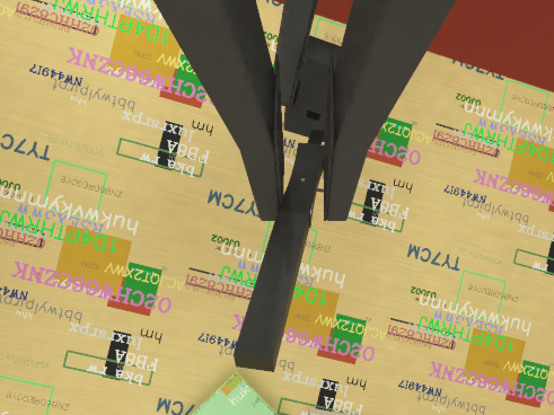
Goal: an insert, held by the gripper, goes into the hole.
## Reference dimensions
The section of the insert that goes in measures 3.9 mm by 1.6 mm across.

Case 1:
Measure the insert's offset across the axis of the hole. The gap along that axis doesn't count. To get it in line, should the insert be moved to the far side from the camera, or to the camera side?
To the camera side, 1 mm.
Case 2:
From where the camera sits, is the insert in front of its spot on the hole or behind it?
behind
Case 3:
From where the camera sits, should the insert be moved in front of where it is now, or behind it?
in front
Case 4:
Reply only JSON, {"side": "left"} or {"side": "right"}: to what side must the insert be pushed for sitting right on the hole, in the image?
{"side": "left"}
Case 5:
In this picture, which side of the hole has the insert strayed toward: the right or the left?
It has strayed toward the right.
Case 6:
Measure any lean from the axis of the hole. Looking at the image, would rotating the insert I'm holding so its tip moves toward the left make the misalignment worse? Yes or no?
No
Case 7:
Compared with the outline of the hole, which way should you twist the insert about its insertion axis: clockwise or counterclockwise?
Twist it clockwise.
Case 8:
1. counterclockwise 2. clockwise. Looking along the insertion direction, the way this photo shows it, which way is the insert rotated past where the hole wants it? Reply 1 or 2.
1
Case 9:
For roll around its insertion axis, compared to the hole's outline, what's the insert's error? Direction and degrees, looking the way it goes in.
Counterclockwise 17°
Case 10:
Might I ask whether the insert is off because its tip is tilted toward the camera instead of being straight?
Yes
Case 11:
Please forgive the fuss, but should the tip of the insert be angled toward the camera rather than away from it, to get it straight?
No
